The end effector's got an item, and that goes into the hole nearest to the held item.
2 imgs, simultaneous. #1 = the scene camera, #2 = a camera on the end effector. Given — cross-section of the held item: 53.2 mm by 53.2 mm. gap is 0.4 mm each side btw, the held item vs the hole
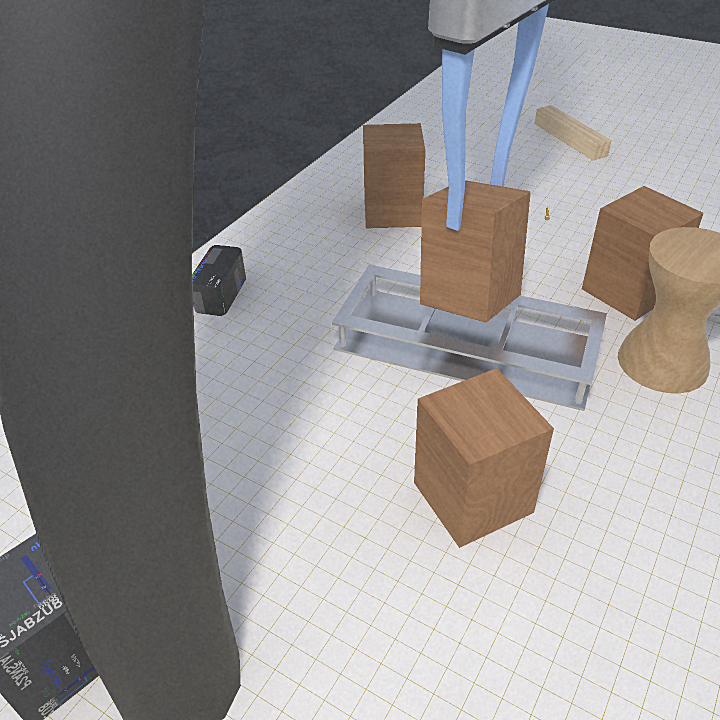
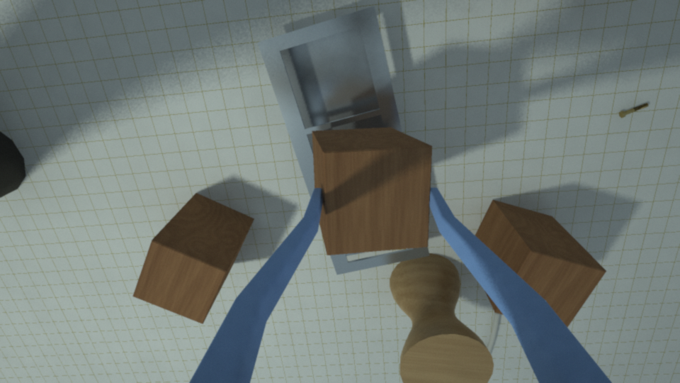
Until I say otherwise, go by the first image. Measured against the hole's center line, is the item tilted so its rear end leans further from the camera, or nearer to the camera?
Further
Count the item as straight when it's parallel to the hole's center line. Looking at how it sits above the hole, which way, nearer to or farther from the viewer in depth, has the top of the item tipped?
Away from the viewer
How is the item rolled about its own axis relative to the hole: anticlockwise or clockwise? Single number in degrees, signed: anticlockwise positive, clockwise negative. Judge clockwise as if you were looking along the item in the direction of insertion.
-15
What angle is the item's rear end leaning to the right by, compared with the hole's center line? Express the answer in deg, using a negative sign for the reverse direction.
-2
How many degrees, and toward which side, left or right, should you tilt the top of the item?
2 degrees, right
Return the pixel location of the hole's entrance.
[469, 317]
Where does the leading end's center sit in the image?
[470, 300]
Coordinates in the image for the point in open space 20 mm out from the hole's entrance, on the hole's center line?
[471, 295]
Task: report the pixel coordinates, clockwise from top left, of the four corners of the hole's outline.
[444, 289], [513, 303], [496, 348], [423, 331]
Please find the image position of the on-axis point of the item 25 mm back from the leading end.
[472, 268]
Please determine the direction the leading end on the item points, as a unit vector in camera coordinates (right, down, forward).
[0.02, 0.87, 0.50]
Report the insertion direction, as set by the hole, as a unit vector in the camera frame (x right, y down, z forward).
[0.02, 0.73, 0.68]
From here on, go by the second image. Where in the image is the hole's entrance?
[353, 160]
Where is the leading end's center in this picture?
[352, 167]
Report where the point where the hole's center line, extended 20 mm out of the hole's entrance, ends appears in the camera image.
[352, 169]
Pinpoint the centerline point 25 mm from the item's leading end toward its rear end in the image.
[359, 176]
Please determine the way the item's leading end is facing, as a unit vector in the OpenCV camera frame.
[-0.14, -0.28, 0.95]
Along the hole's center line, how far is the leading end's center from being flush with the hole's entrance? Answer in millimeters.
16.3 mm
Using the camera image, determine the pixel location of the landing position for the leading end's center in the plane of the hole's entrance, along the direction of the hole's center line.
[352, 160]
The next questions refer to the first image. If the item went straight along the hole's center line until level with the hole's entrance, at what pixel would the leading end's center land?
[469, 317]
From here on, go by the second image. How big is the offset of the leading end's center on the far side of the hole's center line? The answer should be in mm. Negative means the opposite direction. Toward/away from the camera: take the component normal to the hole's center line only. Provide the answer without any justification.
-0.1
